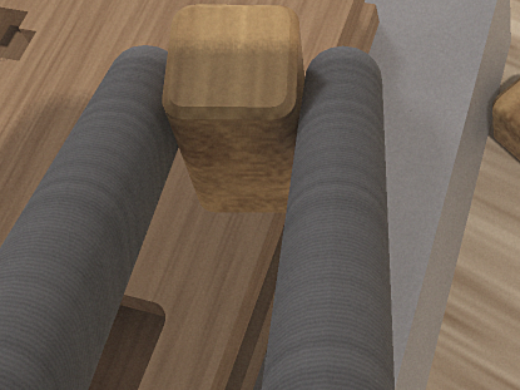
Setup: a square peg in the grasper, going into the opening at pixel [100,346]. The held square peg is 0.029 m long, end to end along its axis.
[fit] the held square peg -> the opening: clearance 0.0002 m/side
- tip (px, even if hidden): (255, 164)
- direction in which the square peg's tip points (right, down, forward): [0.00, 0.53, 0.85]
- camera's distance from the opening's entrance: 14.0 cm
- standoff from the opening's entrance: 12.0 mm
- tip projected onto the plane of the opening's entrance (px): (274, 206)
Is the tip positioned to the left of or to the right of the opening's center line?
right
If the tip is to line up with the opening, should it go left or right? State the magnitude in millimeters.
left, 22.1 mm
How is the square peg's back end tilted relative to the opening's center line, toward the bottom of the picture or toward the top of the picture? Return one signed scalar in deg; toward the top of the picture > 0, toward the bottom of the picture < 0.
-6
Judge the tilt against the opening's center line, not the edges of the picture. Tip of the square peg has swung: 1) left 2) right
1
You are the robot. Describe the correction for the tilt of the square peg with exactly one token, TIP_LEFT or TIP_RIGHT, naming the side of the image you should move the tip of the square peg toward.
TIP_RIGHT
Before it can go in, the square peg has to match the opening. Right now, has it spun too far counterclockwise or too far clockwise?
counterclockwise
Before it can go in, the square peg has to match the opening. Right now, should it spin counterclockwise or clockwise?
clockwise
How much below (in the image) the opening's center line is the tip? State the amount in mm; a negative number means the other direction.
-18.7
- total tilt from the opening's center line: 10°
